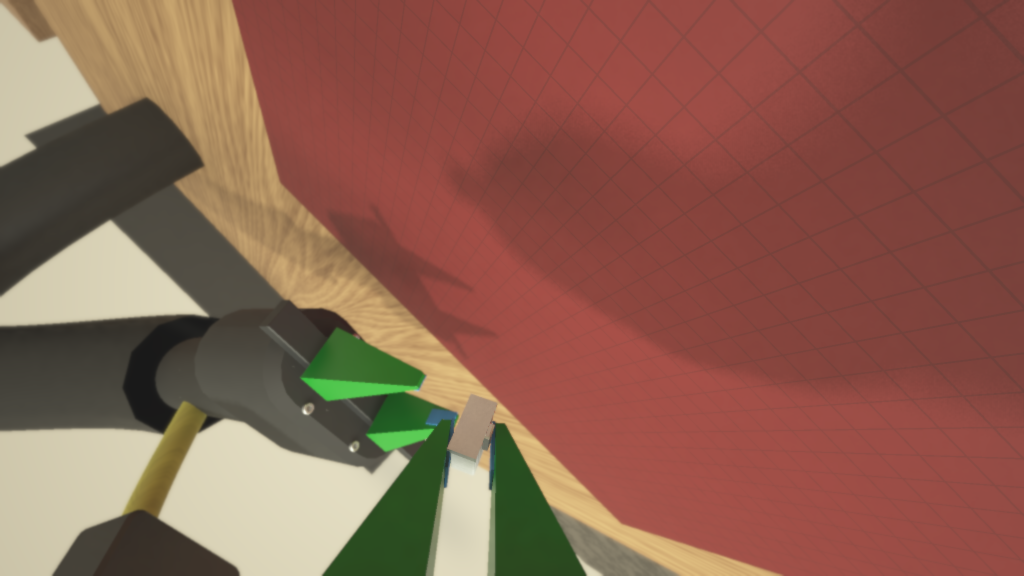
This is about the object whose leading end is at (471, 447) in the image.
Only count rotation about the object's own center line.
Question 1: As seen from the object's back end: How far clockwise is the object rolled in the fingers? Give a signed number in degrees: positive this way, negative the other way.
17
